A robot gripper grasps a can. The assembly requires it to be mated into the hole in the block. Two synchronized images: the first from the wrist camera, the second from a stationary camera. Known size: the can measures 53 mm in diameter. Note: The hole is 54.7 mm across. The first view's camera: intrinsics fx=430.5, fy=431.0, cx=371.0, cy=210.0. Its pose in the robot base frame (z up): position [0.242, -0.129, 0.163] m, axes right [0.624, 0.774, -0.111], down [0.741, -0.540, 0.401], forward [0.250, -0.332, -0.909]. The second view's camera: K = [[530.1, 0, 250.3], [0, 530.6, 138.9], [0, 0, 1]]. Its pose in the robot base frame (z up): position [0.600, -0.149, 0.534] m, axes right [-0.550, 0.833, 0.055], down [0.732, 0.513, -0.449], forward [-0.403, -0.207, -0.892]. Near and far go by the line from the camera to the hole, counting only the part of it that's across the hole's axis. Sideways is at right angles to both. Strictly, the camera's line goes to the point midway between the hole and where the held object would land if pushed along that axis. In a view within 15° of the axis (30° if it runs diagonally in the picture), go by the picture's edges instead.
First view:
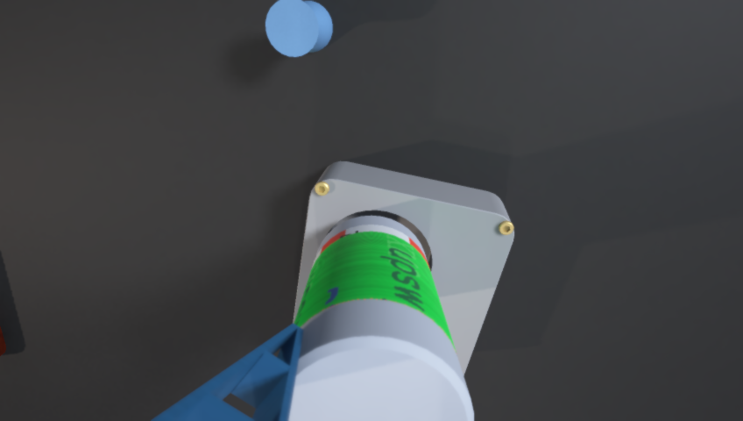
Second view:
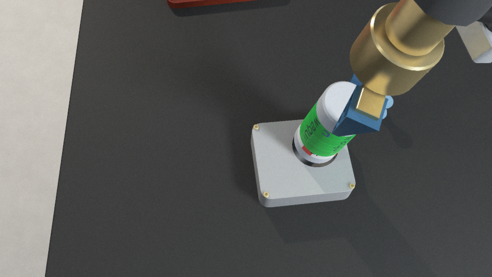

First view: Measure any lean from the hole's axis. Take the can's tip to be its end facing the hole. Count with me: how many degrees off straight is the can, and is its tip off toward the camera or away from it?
8 degrees, away from the camera.
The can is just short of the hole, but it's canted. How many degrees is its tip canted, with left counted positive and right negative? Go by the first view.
+5°
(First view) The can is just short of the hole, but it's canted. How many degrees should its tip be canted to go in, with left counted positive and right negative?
-5°
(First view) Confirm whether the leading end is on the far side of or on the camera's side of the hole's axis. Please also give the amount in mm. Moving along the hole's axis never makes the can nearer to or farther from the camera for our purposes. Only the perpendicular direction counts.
0 mm
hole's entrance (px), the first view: (375, 261)
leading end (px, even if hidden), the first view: (370, 267)
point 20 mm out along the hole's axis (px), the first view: (371, 284)
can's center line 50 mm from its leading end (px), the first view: (370, 323)
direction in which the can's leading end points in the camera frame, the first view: [0.00, -0.28, 0.96]
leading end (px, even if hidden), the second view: (315, 142)
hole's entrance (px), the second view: (315, 145)
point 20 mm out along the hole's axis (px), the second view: (318, 138)
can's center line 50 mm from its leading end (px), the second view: (330, 125)
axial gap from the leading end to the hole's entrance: 6 mm
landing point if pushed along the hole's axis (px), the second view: (314, 144)
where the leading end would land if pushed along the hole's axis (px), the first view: (372, 261)
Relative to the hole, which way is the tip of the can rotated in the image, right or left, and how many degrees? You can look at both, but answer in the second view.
Left, 10 degrees
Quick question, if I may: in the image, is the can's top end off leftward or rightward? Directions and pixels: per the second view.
It is off 10° rightward.
